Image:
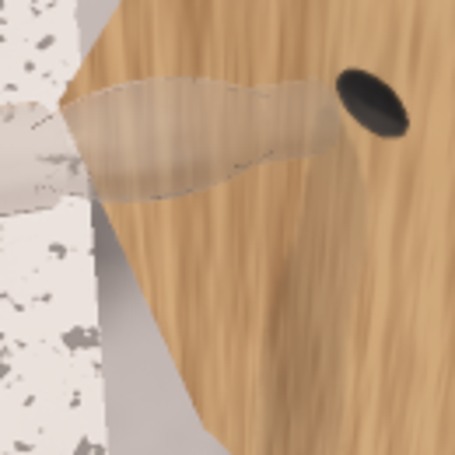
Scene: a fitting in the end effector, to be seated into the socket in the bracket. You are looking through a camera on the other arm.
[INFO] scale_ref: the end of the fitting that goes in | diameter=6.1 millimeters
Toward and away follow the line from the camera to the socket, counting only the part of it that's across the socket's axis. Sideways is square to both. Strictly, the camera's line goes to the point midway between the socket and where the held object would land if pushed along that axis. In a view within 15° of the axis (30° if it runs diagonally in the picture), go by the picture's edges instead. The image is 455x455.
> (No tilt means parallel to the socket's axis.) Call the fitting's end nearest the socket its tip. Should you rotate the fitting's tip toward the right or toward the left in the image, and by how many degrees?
Toward the left, 31°

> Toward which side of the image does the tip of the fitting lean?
Right

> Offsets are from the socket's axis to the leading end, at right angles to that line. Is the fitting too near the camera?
No

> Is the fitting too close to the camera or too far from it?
Too far

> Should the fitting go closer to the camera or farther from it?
Closer

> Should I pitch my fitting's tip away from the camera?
No.

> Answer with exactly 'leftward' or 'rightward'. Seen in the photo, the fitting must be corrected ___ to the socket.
rightward
